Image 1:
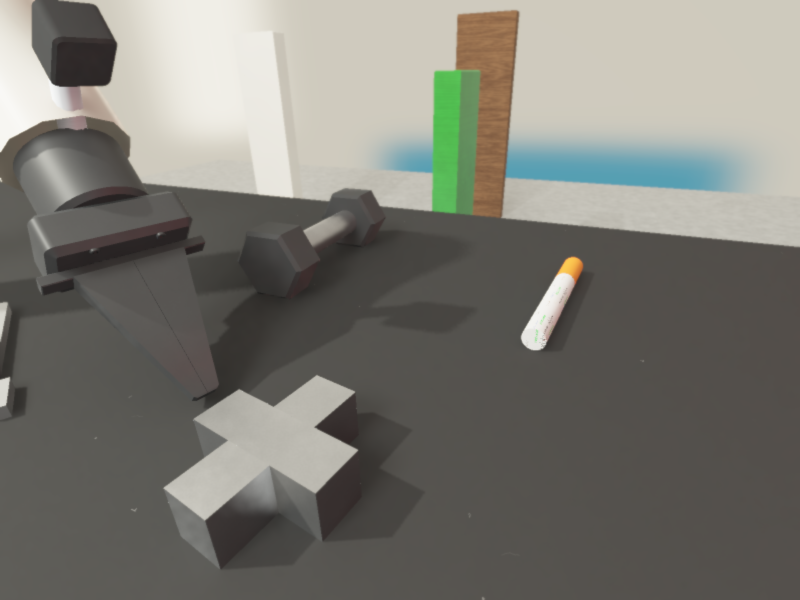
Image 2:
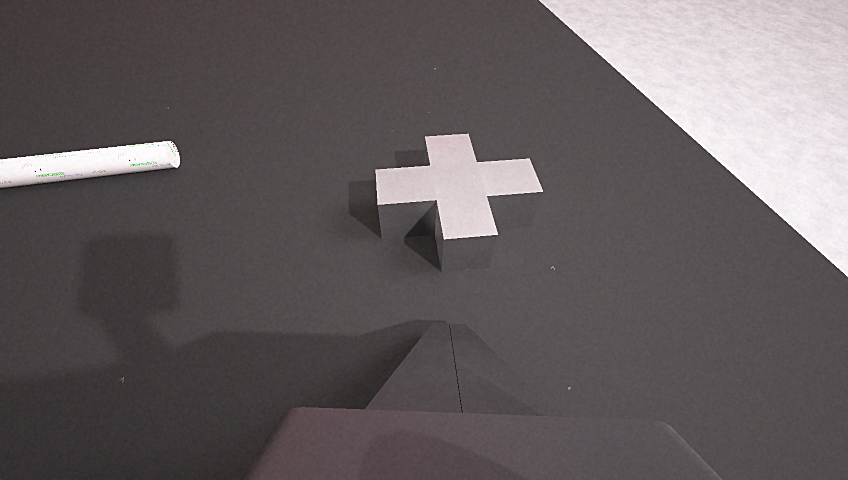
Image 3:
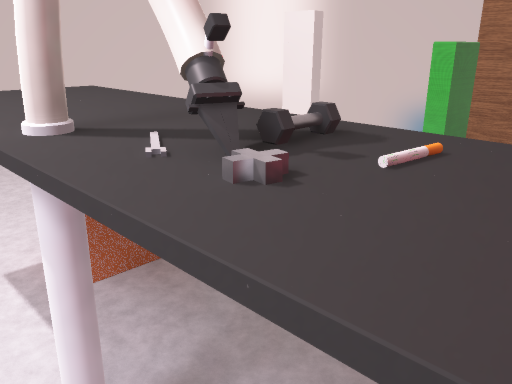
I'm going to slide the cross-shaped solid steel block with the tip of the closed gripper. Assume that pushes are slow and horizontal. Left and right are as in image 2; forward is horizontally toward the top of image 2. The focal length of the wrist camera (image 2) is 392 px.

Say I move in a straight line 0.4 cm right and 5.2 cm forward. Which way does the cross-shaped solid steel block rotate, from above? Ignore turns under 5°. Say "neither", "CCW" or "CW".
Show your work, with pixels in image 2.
The push goes from (448, 331) to (452, 238).
In image 2, it goes mostly up.
The center of mass is at (455, 198). Projected to the push's height, it's at (454, 206).
The push's line passes through the center of mass.
Pushing up, through the center of mass, slides it with almost no turn.
Answer: neither
